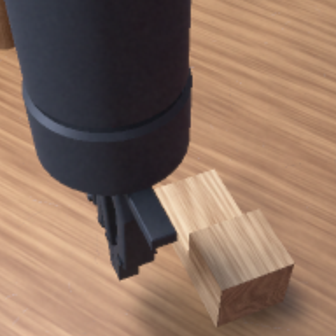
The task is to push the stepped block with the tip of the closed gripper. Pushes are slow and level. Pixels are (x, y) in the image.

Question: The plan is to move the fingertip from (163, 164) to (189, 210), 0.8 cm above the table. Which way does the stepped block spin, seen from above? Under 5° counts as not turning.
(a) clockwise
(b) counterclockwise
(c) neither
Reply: c
